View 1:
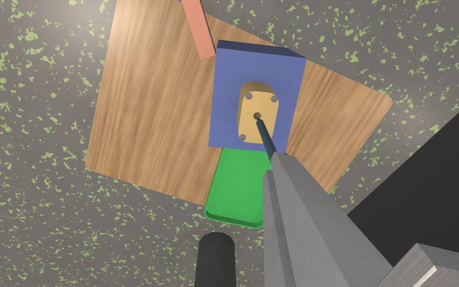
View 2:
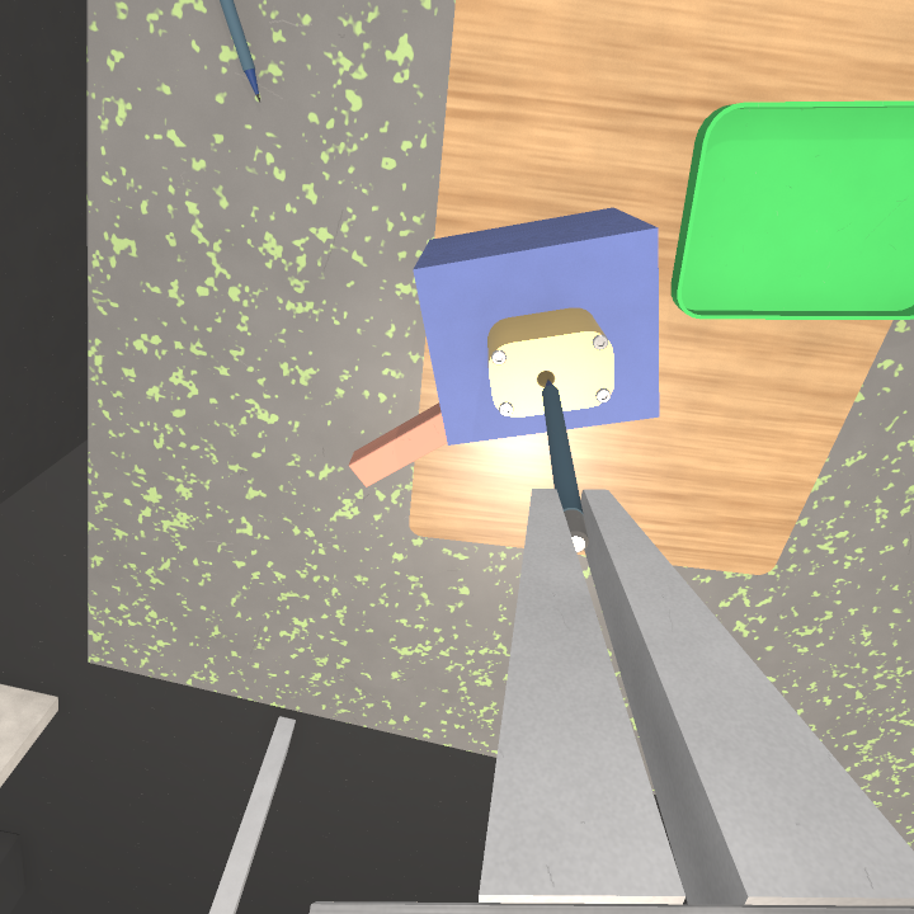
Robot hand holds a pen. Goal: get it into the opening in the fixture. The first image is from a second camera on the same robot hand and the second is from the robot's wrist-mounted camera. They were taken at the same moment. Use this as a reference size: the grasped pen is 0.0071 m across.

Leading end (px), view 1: [257, 117]
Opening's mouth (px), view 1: [257, 116]
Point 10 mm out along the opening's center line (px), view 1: [258, 119]
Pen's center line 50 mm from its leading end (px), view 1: [265, 136]
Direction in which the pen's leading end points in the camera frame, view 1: [-0.02, -0.41, 0.91]
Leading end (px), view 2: [548, 379]
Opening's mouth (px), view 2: [545, 379]
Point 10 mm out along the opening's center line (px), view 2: [548, 387]
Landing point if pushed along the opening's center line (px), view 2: [547, 378]
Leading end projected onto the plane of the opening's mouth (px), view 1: [257, 116]
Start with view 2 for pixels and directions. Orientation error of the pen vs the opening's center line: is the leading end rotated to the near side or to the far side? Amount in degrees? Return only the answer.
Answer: Far side, 1 degree
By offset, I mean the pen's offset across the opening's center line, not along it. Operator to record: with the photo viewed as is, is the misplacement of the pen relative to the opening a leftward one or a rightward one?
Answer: Rightward
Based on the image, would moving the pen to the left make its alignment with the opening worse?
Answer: No
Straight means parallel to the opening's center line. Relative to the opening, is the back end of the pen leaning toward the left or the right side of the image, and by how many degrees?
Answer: Toward the left side, 2 degrees
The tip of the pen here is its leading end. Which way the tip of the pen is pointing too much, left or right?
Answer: It points too much to the right.
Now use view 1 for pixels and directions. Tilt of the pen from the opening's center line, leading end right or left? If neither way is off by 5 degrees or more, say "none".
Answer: none
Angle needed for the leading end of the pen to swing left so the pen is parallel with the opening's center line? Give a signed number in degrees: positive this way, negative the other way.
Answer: -1
